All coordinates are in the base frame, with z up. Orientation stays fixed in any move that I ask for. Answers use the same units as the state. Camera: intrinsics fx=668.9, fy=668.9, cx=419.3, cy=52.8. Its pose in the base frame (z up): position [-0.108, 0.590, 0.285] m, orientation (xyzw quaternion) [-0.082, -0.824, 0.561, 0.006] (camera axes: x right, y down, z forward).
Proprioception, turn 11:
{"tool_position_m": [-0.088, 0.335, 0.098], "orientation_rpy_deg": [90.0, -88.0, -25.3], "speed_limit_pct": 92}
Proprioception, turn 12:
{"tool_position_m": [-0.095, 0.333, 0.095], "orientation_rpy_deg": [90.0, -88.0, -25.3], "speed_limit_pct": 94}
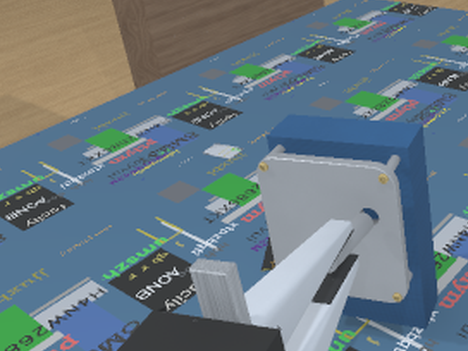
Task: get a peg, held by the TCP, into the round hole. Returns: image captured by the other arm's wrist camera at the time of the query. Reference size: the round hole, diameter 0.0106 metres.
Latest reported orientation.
[90.0, -88.0, -25.3]
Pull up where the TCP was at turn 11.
[-0.088, 0.335, 0.098]
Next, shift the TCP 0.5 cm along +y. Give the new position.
[-0.095, 0.338, 0.095]
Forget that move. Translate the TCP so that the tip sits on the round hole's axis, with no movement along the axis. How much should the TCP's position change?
[-0.001, 0.000, -0.001]
